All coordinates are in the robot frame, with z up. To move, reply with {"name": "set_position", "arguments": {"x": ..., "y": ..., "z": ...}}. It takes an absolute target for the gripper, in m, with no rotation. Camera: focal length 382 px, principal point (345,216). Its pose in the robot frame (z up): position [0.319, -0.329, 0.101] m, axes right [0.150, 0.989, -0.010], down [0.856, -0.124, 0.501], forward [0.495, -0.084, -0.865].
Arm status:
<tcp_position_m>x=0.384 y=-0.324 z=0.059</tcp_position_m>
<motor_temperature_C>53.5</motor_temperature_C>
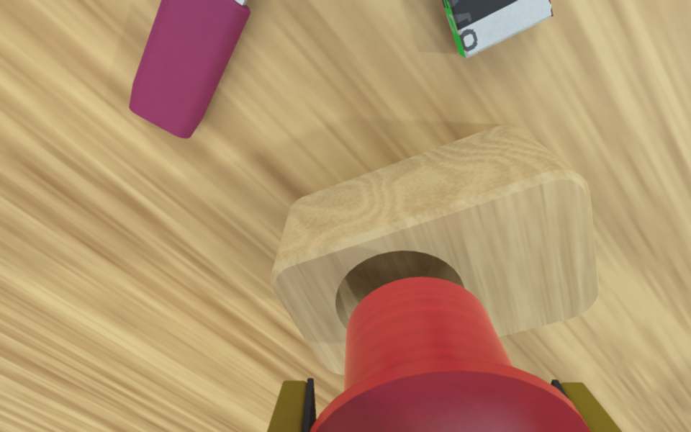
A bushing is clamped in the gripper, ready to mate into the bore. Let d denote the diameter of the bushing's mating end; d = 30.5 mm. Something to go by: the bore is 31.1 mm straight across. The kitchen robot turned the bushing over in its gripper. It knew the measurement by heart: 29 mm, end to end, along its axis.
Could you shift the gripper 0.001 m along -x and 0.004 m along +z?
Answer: {"name": "set_position", "arguments": {"x": 0.383, "y": -0.324, "z": 0.063}}
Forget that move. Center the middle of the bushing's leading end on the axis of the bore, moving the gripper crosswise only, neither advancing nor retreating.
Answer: {"name": "set_position", "arguments": {"x": 0.385, "y": -0.326, "z": 0.059}}
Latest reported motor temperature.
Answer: 53.5 C
